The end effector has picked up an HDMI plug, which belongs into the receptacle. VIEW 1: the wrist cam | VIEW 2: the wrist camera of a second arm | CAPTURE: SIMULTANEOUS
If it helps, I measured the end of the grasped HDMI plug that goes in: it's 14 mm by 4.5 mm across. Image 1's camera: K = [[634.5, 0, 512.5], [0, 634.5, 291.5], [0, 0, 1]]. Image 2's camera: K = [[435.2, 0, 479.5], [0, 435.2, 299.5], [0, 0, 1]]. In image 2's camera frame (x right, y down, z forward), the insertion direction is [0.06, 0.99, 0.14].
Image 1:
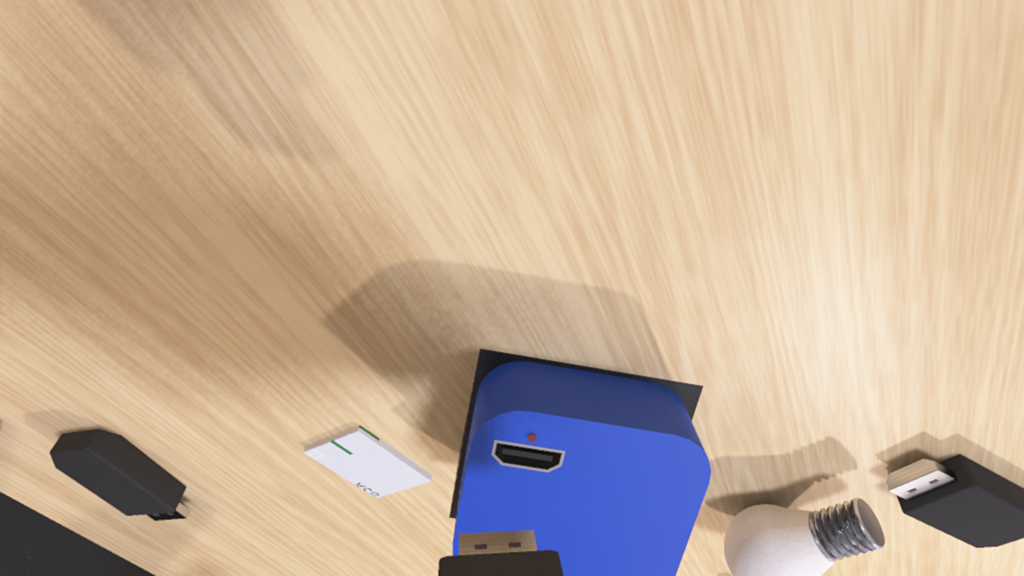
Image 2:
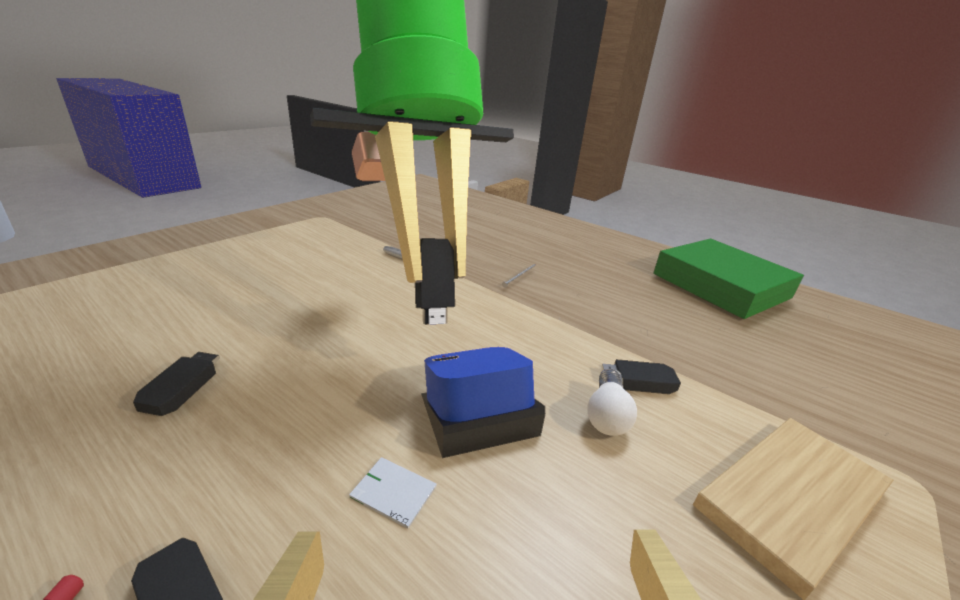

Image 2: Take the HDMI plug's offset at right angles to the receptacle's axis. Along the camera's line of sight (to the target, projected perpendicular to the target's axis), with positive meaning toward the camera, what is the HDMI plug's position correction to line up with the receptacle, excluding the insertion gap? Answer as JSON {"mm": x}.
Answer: {"mm": -5.3}
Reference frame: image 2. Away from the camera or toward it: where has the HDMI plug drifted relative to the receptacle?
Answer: Toward it
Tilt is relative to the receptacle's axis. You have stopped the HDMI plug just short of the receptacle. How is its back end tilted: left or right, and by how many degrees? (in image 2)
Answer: Right, 2°
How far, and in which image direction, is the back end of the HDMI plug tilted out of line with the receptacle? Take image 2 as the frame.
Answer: 2° to the right
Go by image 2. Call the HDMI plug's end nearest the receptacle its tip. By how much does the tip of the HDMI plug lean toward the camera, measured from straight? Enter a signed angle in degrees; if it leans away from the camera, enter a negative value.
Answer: 7°
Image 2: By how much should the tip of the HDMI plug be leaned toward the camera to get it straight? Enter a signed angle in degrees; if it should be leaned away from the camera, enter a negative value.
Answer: -7°
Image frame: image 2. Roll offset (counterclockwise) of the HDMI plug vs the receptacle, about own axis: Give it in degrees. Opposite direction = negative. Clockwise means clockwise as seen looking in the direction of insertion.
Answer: 11
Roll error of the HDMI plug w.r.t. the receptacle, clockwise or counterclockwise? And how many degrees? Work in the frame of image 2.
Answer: 11 degrees counterclockwise
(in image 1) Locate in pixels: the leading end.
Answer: (496, 540)
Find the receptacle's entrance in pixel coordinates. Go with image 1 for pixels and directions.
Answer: (527, 457)
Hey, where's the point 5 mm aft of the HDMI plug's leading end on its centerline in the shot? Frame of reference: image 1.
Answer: (498, 559)
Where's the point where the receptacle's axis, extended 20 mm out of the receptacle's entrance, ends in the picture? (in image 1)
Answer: (528, 521)
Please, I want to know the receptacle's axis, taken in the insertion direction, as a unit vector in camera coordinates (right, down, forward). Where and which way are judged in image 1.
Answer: [0.01, -0.37, 0.93]
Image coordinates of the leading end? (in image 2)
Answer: (436, 324)
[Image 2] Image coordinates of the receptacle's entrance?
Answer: (446, 358)
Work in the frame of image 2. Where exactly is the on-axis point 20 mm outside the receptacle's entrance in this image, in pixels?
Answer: (443, 324)
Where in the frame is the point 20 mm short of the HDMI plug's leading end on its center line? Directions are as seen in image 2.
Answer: (434, 288)
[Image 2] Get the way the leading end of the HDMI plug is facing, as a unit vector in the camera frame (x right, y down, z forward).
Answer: [0.03, 1.00, 0.02]
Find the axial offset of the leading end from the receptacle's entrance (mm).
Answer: 21.8
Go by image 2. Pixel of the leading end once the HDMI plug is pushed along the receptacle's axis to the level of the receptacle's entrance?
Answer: (438, 361)
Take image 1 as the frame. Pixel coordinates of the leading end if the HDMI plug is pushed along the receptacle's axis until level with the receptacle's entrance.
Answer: (500, 468)
